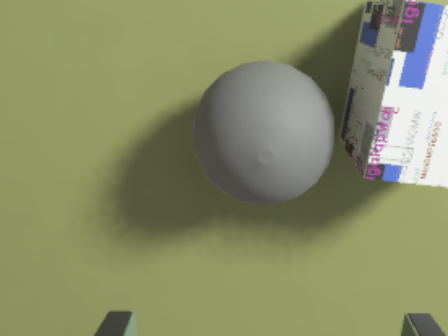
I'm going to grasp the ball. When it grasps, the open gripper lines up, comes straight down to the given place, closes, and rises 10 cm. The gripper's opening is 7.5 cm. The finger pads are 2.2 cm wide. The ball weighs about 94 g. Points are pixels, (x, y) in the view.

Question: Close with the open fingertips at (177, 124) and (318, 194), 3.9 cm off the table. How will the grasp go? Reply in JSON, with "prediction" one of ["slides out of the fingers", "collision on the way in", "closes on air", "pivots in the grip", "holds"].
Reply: {"prediction": "holds"}
